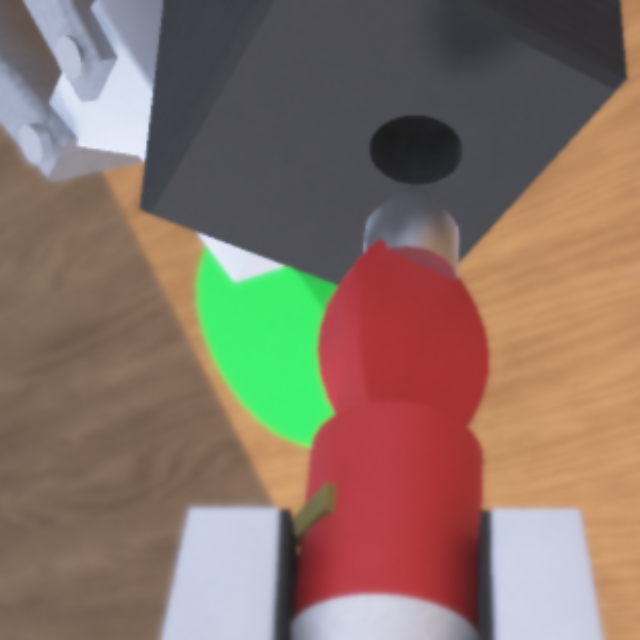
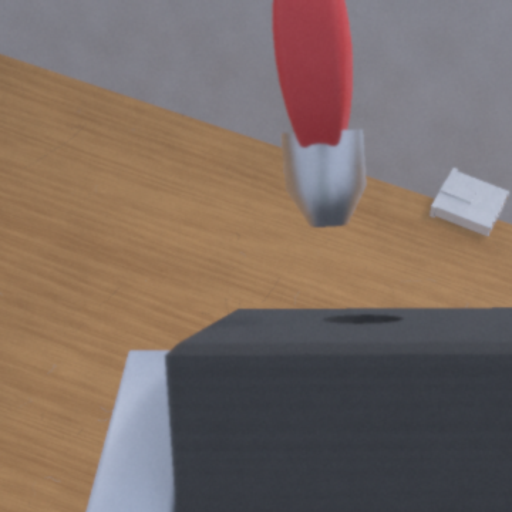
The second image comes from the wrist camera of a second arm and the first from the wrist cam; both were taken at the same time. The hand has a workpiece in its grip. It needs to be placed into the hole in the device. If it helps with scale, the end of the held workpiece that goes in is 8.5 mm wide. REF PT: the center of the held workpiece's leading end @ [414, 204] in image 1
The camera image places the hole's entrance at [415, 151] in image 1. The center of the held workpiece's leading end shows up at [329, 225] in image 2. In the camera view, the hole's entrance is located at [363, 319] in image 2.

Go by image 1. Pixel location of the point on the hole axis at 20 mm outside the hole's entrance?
[415, 316]
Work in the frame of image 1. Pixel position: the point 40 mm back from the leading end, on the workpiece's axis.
[389, 576]
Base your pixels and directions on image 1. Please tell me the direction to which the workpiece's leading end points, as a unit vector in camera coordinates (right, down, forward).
[0.03, -0.87, 0.49]
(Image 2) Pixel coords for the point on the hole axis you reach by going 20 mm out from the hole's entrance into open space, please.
[359, 132]
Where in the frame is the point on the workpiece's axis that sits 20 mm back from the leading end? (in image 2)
[313, 22]
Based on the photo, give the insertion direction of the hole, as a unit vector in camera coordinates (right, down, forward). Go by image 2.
[0.00, 0.97, 0.24]
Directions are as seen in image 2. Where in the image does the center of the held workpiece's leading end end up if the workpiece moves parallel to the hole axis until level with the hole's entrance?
[331, 321]
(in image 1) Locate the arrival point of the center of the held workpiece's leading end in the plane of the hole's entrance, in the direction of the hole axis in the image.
[414, 120]
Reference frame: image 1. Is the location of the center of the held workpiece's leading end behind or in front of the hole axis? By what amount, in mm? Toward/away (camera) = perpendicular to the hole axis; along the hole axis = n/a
In front, 3.9 mm
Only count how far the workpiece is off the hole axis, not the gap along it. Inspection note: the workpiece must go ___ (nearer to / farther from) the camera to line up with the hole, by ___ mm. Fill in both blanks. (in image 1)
Farther from, 3.9 mm
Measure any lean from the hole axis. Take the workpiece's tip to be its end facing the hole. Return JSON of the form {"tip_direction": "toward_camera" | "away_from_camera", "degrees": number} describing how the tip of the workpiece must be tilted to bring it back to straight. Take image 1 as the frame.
{"tip_direction": "toward_camera", "degrees": 4}
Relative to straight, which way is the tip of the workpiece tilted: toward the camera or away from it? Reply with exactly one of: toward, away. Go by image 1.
away
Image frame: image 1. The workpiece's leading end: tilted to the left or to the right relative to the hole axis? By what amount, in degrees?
Right, 3 degrees
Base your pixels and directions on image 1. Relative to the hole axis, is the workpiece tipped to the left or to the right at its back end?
Left
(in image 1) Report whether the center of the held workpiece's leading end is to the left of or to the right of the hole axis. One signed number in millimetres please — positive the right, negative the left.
-0.1
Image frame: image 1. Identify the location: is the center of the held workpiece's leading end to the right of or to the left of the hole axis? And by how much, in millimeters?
Left, 0.1 mm
